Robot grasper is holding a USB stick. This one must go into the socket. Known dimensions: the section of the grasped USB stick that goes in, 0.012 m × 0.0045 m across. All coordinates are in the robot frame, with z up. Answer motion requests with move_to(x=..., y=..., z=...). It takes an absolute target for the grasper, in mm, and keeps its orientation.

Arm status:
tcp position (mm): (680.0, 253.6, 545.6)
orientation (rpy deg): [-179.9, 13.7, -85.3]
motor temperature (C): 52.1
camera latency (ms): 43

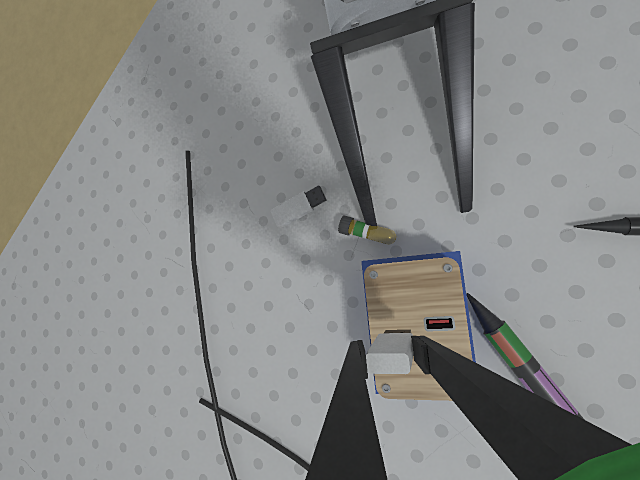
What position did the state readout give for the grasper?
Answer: (680.0, 253.6, 545.6)
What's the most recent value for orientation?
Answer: [-179.9, 13.7, -85.3]
